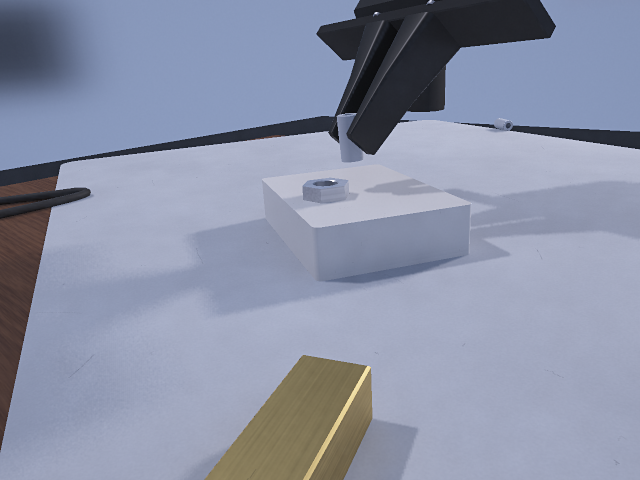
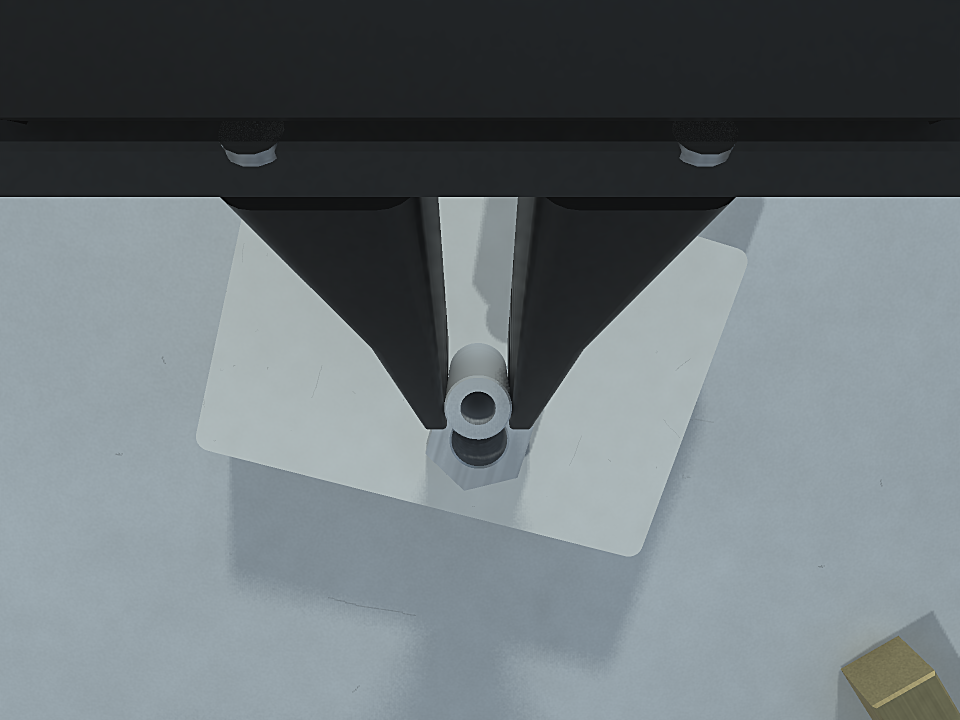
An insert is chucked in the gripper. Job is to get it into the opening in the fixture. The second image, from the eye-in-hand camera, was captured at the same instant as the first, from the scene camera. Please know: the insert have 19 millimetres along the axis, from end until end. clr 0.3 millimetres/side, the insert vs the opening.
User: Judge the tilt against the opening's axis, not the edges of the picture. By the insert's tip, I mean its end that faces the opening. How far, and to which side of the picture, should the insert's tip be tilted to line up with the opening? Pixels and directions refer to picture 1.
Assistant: 3.5° to the left

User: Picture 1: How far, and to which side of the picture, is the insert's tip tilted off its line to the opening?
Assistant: 3.5° to the right

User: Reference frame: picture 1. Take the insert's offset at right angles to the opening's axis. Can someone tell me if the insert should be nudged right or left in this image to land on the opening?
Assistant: It should be nudged left.

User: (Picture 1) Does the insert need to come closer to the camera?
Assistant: Yes.

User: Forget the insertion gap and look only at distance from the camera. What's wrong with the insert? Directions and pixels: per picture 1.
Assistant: Too far from the camera.

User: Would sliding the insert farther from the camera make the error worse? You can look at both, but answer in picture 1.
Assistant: Yes
